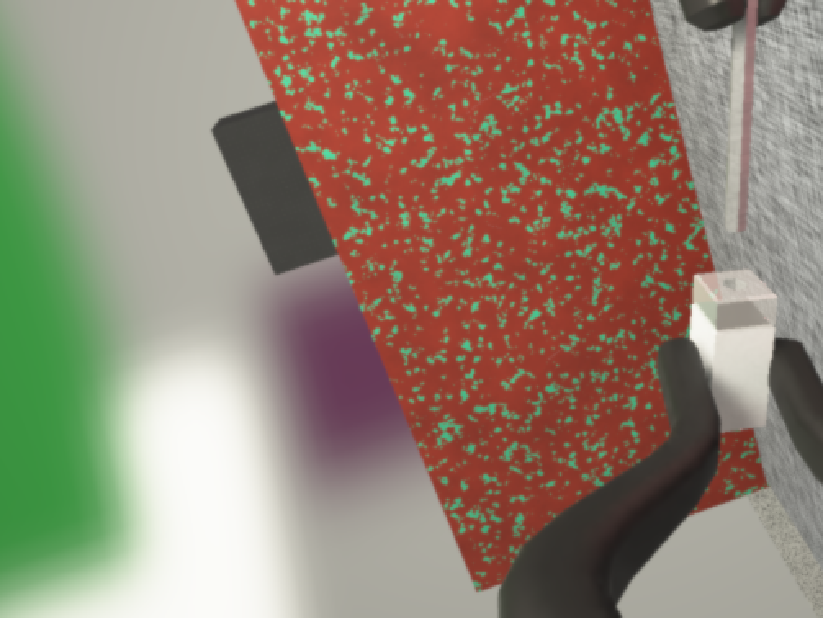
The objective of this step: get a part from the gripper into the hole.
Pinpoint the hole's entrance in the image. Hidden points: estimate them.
[734, 283]
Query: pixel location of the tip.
[735, 228]
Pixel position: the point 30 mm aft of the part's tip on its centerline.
[743, 36]
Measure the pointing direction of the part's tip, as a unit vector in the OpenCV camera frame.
[0.04, 0.95, 0.31]
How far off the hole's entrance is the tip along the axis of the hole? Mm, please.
9 mm
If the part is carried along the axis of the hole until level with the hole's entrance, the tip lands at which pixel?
[731, 279]
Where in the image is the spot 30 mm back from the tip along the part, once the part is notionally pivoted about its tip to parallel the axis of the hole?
[749, 35]
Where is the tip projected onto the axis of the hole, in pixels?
[738, 232]
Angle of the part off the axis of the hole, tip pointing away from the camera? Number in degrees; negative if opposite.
1
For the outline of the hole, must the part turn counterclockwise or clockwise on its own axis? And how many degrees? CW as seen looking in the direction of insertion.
Can't tell exactly from this view: probably between 44 degrees clockwise and 11 degrees clockwise. A closer look or another angle would help.
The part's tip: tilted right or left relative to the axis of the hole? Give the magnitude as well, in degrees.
Right, 1 degree
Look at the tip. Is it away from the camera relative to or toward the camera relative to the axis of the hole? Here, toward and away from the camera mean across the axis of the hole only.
Away
